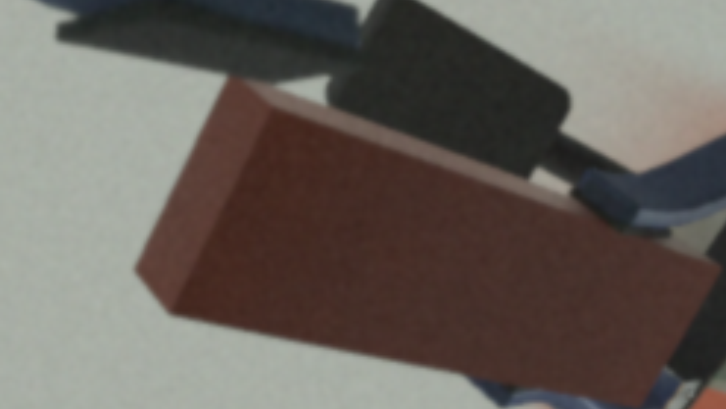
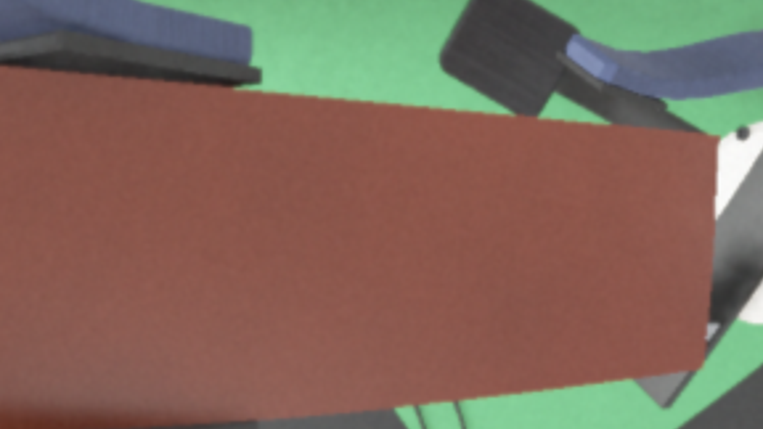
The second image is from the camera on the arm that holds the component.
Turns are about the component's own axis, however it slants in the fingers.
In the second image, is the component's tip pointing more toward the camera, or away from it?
away
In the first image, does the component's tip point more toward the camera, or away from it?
toward
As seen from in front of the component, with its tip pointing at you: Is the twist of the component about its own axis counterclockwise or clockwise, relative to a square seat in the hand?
counterclockwise
